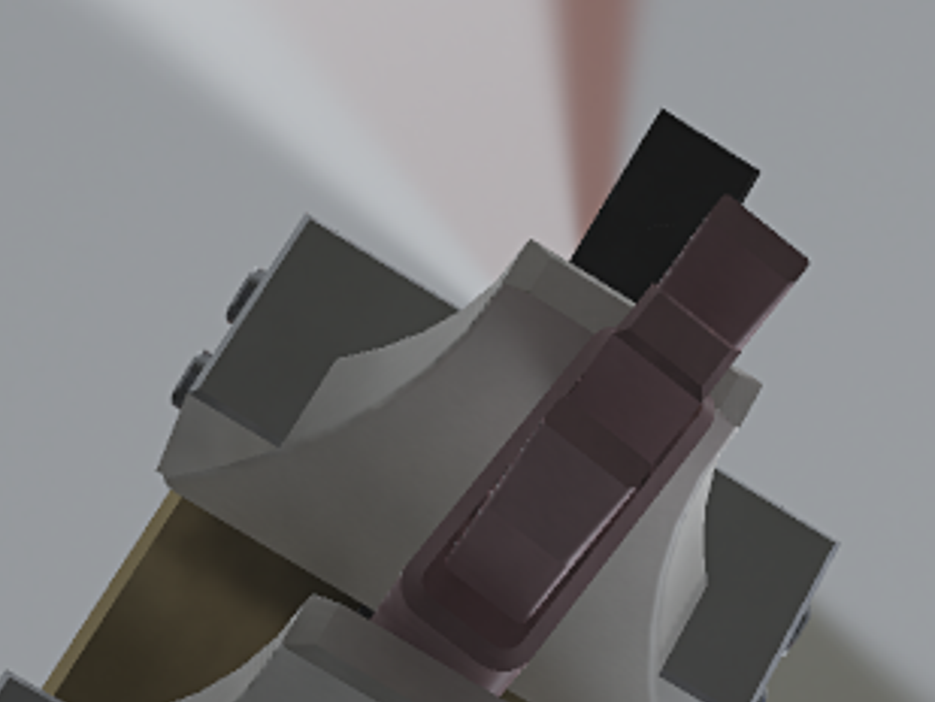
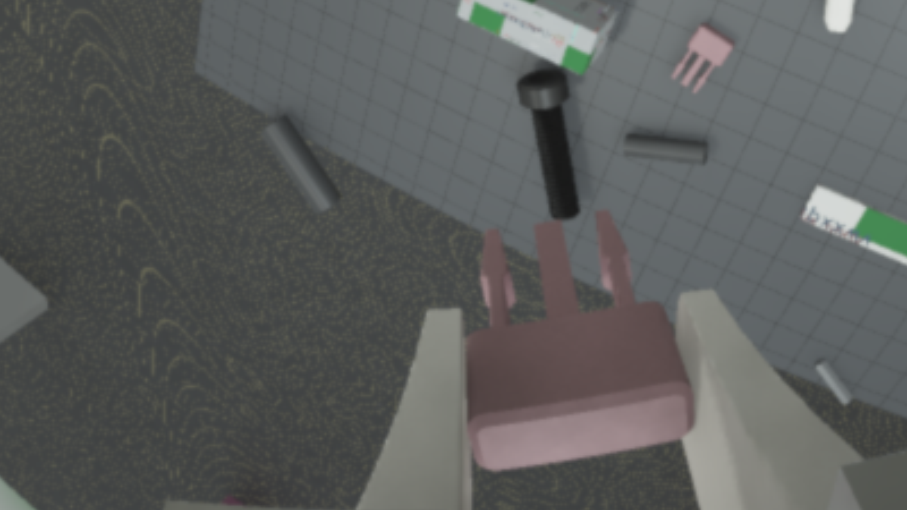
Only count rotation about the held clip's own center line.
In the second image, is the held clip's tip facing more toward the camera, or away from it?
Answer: Away
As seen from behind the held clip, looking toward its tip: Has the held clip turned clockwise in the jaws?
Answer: No
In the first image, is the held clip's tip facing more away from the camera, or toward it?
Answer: Toward
